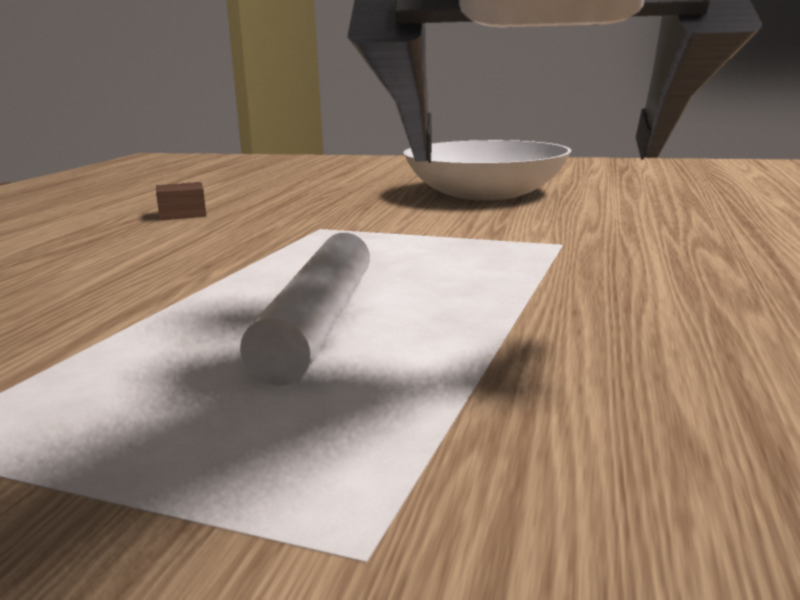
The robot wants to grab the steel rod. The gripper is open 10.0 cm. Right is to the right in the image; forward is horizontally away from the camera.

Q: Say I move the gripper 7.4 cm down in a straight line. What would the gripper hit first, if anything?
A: Nothing
